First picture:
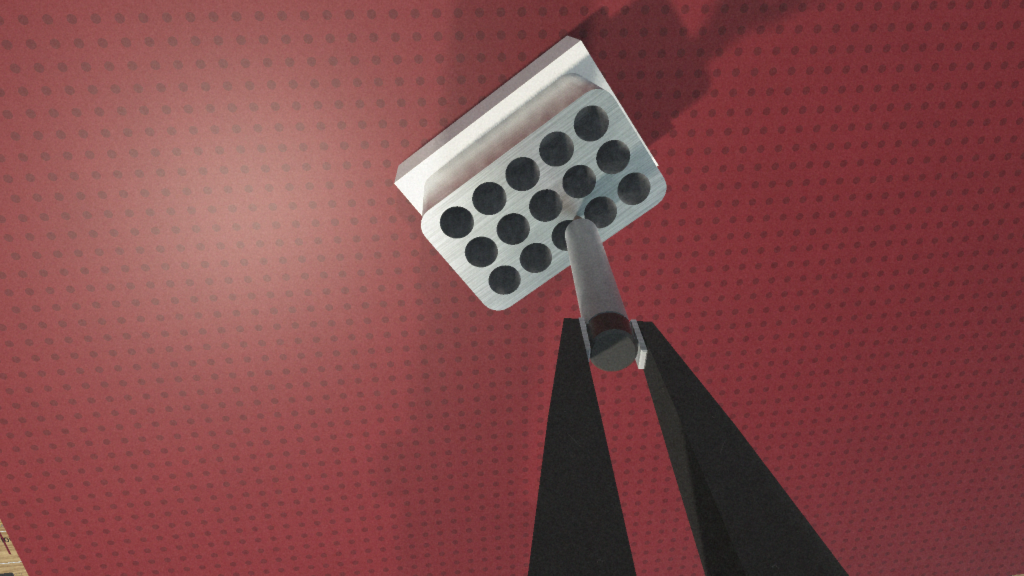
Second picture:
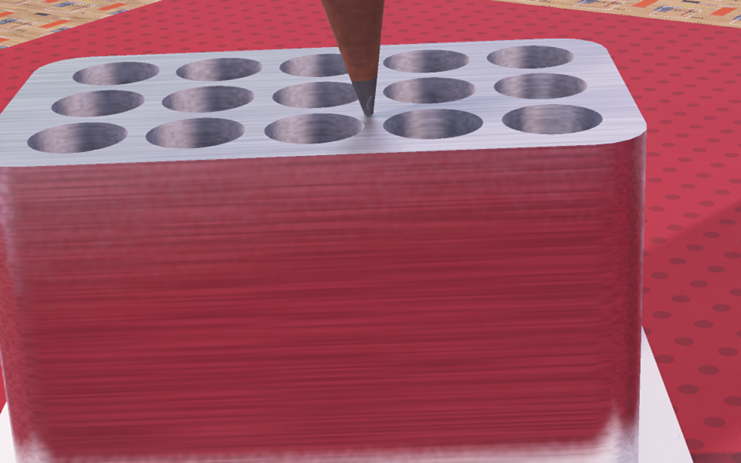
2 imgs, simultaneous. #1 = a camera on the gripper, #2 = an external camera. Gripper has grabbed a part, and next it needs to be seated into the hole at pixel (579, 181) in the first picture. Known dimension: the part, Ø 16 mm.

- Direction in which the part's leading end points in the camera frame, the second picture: [0.13, 0.95, 0.30]
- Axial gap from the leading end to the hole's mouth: 0 mm
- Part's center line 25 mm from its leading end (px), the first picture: (581, 233)
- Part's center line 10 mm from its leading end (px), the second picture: (361, 59)
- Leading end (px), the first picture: (576, 216)
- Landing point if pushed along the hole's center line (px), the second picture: (368, 115)
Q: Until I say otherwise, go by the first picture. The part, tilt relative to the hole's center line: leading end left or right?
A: Right
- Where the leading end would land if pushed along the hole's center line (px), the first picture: (576, 216)
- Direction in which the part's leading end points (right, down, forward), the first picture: [0.00, -0.42, 0.91]
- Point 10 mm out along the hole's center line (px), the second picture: (427, 37)
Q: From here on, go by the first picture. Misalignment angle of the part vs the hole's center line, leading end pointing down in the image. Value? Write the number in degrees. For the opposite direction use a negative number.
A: 0
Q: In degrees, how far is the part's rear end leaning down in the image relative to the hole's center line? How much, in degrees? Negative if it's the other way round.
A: 0
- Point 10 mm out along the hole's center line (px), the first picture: (583, 187)
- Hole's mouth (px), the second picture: (429, 90)
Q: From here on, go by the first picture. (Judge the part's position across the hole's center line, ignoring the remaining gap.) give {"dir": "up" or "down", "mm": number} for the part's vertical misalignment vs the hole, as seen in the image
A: {"dir": "down", "mm": 18}
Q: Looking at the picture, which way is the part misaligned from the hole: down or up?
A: Down
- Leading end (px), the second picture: (368, 114)
